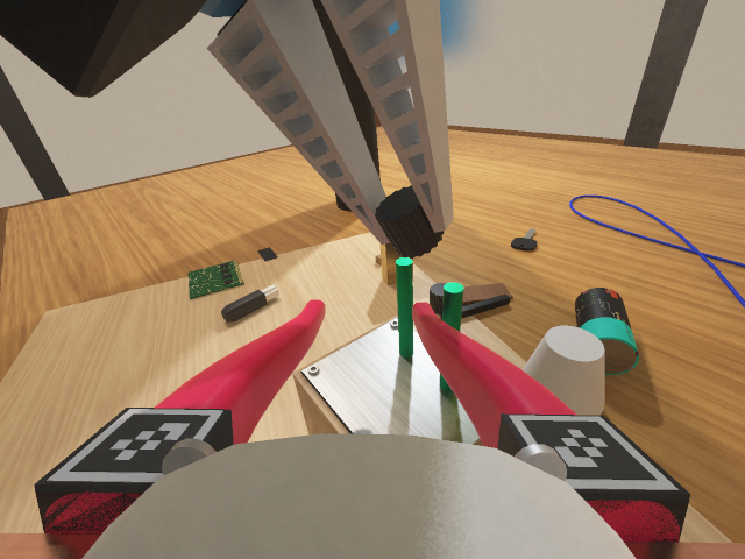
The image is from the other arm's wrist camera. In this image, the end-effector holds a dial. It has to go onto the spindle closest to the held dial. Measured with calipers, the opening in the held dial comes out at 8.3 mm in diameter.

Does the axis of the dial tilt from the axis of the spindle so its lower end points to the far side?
Yes
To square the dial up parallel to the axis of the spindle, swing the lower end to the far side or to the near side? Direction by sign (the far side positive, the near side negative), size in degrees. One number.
-12
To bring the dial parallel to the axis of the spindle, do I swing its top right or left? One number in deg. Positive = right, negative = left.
24
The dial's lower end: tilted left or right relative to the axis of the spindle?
Right
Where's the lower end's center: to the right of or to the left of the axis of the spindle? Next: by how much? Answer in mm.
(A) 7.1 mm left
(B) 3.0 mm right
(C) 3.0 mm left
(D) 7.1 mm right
D
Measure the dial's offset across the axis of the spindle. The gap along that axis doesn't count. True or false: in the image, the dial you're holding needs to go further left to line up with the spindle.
True
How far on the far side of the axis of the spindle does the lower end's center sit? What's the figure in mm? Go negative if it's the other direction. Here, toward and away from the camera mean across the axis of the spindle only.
-7.6
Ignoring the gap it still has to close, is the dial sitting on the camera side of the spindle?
Yes
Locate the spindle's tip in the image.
(404, 261)
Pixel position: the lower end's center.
(419, 239)
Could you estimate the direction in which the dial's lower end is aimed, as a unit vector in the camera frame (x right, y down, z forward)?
[0.48, 0.64, 0.59]
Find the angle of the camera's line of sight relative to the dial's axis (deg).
55
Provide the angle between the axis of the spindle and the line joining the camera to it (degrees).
61
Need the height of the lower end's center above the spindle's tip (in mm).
14.5
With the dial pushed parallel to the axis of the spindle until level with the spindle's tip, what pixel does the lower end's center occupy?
(419, 269)
